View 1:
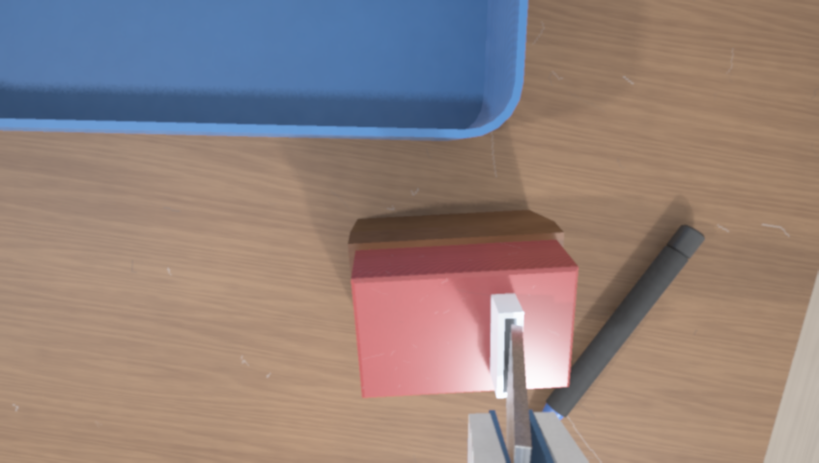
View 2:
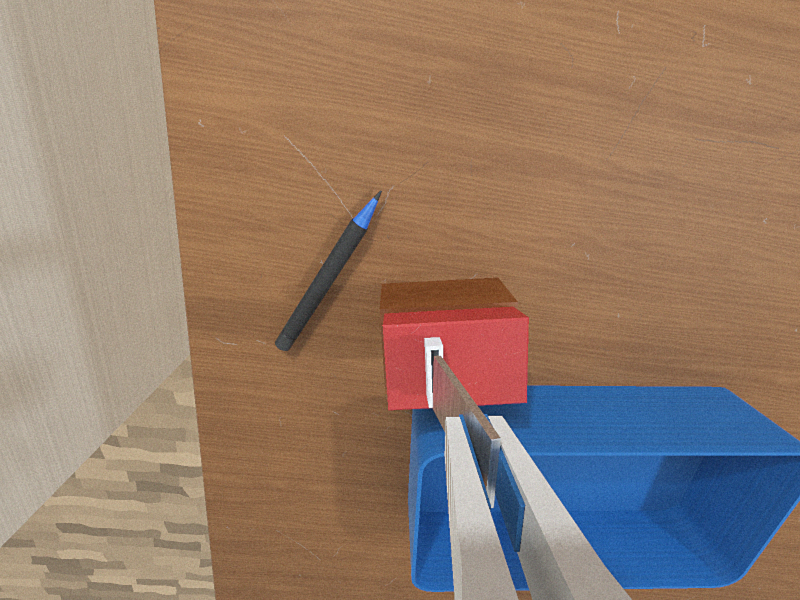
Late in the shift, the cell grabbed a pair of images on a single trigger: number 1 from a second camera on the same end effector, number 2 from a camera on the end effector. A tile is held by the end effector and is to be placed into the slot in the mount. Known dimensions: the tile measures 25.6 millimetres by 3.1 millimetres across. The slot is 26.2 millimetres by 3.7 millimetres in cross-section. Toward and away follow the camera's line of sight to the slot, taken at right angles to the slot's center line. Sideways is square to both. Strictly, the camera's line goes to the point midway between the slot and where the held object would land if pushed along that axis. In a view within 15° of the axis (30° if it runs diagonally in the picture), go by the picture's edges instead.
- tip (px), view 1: (514, 365)
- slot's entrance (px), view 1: (509, 356)
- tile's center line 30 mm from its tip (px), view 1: (516, 429)
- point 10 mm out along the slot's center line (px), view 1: (517, 377)
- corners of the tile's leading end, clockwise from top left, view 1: (511, 324), (522, 325), (516, 404), (506, 403)
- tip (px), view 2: (436, 381)
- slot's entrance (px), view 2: (435, 377)
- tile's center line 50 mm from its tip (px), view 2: (488, 467)
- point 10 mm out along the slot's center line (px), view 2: (438, 387)
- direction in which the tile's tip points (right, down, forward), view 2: [-0.22, -0.29, 0.93]
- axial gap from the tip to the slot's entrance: 4.4 mm
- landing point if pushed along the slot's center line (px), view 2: (435, 377)
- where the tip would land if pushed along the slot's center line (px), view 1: (510, 356)
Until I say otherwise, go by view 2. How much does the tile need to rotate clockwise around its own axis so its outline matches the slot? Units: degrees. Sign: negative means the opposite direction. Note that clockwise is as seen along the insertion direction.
-2
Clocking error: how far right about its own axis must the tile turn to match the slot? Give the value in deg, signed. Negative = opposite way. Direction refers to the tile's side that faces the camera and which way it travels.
-2
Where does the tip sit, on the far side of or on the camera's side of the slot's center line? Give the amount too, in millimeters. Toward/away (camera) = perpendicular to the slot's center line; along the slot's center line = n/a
0.0 mm
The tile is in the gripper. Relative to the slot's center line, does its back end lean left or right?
right
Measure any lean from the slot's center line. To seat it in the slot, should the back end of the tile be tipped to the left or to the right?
left
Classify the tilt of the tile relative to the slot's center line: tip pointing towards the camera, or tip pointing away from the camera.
towards
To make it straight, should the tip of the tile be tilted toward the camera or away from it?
The tip should be tilted 8° away from the camera.
